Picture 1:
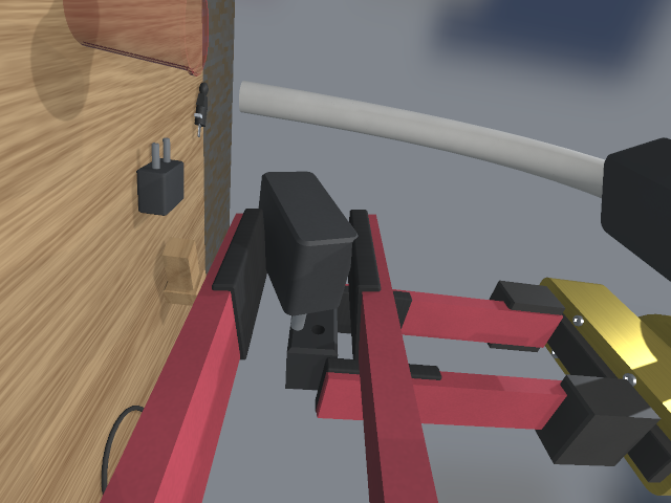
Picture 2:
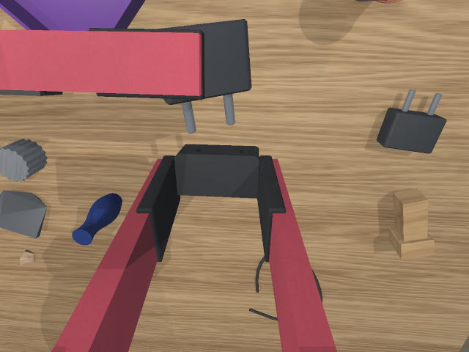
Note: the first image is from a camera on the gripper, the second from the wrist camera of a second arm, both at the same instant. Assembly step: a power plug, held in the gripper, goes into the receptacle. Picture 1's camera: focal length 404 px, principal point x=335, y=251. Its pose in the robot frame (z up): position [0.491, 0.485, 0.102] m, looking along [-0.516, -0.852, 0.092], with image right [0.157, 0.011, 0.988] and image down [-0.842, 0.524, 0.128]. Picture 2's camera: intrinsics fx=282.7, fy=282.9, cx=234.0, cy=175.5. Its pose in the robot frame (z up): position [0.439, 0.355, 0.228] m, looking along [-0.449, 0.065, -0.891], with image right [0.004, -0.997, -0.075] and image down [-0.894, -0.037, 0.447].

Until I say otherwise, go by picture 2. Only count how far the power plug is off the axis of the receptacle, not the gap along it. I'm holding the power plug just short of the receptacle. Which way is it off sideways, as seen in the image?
Left.

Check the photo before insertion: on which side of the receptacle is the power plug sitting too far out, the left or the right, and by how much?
The left, 5.1 mm

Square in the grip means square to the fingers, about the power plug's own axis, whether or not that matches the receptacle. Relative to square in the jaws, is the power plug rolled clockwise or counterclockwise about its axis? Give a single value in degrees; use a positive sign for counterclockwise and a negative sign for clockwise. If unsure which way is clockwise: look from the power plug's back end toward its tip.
+23.0

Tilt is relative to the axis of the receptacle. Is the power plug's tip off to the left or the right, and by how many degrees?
The right, 6.5°

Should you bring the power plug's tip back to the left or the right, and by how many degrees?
The left, 6.5°

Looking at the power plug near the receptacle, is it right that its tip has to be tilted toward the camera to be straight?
Yes

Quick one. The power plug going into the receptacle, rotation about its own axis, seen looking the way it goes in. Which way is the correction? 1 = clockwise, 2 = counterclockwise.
1

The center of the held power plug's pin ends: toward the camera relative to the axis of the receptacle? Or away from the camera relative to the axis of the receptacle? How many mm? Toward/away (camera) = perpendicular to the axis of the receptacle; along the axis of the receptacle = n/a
Away, 11.9 mm
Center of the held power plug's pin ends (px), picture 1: x=288, y=306
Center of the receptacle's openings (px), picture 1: x=318, y=312
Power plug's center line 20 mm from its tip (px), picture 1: x=296, y=262
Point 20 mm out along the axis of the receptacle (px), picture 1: x=322, y=267
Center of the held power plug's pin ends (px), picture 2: x=211, y=127
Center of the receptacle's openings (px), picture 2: x=223, y=150
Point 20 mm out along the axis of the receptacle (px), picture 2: x=222, y=104
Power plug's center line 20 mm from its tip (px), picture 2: x=205, y=83
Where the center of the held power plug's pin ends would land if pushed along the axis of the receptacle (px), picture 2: x=212, y=143
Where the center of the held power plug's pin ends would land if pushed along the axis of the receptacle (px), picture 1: x=287, y=322
